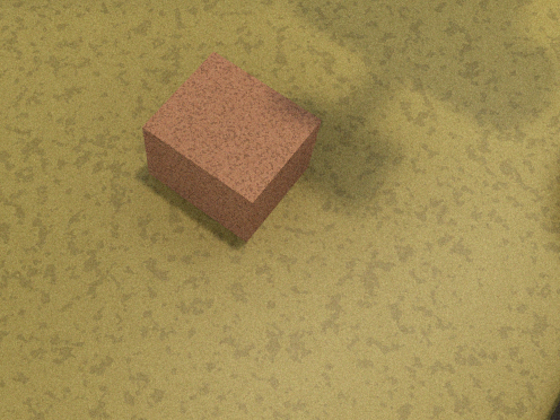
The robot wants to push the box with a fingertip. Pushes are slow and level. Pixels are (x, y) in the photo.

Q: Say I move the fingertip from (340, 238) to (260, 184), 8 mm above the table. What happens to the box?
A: It slides along with almost no turn.

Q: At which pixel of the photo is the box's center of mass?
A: (230, 148)

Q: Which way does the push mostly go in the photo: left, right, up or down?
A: left
